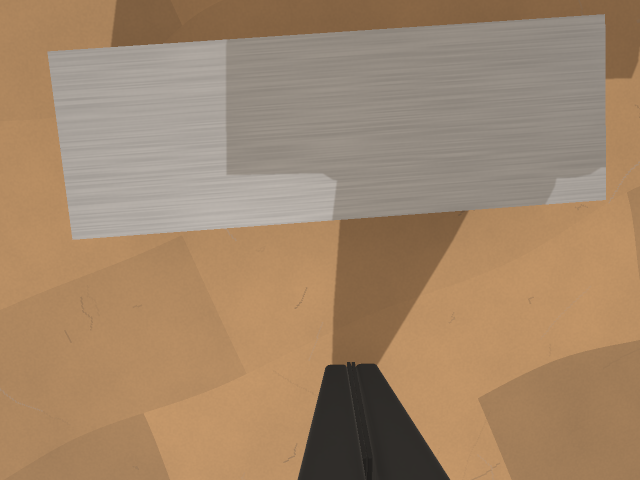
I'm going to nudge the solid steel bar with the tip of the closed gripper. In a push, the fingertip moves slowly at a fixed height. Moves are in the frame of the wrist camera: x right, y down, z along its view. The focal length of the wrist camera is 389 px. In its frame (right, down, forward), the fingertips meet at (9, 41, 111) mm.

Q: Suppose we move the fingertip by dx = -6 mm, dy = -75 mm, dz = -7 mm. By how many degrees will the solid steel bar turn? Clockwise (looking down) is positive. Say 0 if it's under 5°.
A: 0

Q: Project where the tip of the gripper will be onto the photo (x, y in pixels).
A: (330, 114)

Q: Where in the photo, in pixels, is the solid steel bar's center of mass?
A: (332, 137)
